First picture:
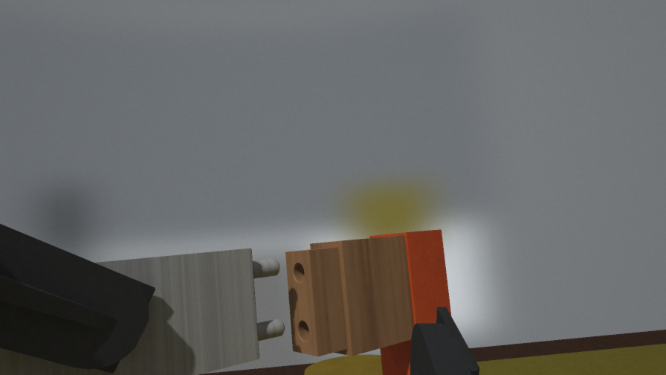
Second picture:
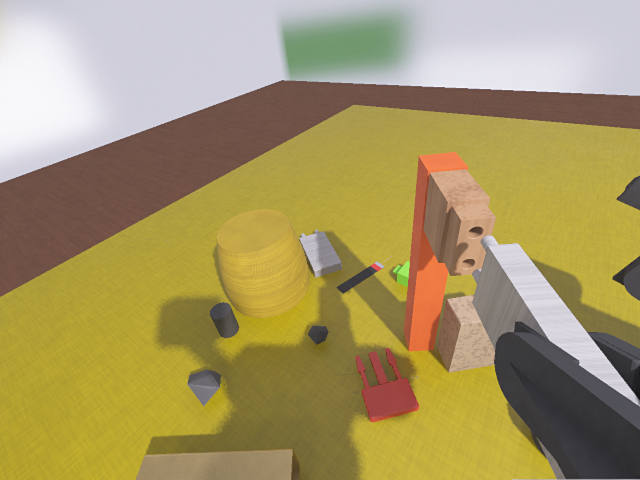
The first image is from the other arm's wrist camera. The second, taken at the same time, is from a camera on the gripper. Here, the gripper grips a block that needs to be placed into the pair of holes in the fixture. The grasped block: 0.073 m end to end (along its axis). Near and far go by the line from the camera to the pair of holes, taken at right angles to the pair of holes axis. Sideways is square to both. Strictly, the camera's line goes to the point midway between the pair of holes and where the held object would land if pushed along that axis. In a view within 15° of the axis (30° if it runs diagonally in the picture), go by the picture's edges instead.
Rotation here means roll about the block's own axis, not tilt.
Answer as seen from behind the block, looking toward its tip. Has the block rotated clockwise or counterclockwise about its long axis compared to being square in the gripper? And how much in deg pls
6 deg counterclockwise
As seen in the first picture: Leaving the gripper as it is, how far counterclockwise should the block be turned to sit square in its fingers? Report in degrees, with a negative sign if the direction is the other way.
-6
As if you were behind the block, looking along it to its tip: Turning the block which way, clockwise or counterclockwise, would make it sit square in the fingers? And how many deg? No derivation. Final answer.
6 deg clockwise
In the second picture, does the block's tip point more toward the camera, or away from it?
Away
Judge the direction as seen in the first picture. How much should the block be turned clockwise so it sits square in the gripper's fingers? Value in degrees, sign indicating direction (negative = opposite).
6
